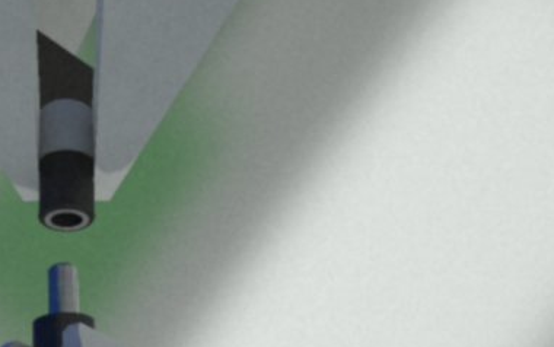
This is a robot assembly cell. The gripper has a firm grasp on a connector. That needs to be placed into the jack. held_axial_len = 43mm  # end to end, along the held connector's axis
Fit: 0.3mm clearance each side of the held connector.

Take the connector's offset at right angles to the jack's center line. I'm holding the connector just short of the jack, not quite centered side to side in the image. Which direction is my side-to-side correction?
Rightward.

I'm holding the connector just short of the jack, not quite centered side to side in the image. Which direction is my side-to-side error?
Leftward.

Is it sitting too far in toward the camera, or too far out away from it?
Too far out away from it

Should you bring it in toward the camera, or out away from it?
In toward the camera
